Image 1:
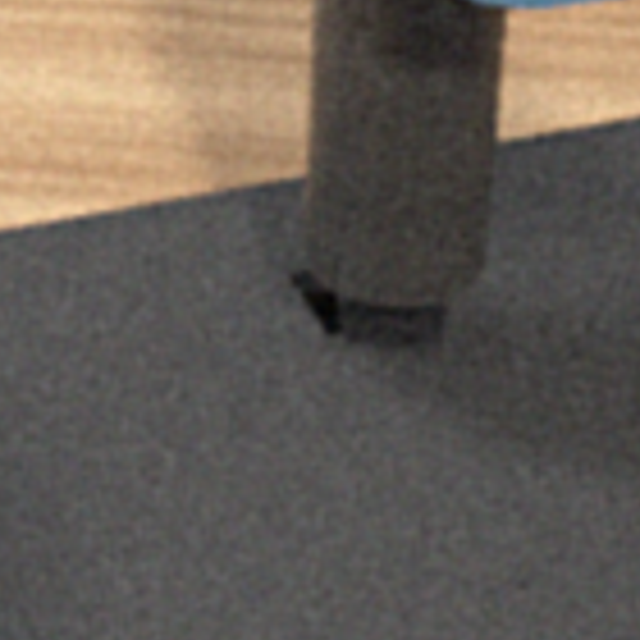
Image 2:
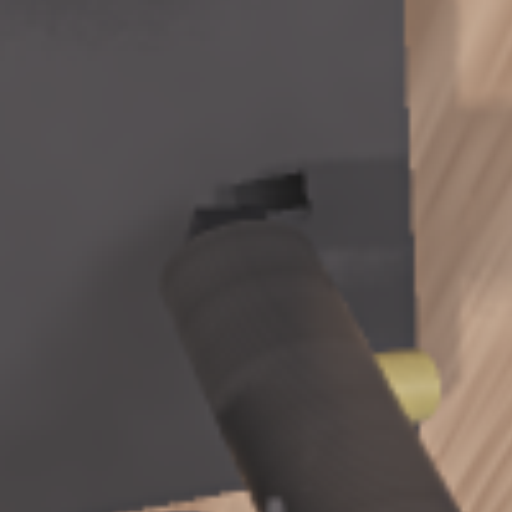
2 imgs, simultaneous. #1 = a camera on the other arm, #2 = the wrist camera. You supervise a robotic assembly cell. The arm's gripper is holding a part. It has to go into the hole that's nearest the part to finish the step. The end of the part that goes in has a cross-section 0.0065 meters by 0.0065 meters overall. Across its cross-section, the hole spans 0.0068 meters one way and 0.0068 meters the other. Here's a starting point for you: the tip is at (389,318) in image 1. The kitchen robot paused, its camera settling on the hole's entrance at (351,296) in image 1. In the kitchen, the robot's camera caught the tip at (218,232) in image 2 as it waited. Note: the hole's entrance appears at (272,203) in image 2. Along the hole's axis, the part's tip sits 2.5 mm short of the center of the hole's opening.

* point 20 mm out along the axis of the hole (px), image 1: (399,51)
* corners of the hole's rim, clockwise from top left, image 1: (287,273), (376,256), (417,318), (326,336)
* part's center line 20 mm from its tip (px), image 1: (407,36)
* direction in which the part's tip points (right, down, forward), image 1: [0.04, 0.79, 0.61]
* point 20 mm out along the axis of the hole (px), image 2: (308,372)
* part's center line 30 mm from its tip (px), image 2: (344,484)
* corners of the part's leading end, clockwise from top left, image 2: (193,206), (259,203), (242,257), (178,261)
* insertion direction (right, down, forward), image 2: [-0.19, -0.68, 0.71]
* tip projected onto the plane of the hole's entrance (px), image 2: (215,213)
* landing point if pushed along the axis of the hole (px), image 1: (383,346)
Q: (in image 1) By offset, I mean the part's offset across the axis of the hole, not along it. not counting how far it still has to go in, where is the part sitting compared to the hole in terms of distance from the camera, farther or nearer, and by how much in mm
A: nearer, 5 mm
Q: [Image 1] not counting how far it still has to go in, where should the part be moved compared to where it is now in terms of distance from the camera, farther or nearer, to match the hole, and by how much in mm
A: farther, 5 mm
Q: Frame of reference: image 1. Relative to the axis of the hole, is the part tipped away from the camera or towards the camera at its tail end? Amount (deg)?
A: away, 10°
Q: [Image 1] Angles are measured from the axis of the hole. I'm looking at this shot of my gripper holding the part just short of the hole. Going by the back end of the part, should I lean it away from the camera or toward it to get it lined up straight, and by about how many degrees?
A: Toward the camera, 10°
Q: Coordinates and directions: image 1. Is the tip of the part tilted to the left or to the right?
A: The tip is tilted to the right.
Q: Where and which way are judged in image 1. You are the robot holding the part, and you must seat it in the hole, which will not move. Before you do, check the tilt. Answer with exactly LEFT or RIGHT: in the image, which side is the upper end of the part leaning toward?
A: LEFT
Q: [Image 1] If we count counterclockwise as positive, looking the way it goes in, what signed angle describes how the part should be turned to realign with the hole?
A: 21°
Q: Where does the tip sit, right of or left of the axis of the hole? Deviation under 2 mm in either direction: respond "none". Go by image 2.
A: left
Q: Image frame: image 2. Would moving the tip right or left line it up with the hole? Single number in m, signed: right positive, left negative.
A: +0.005
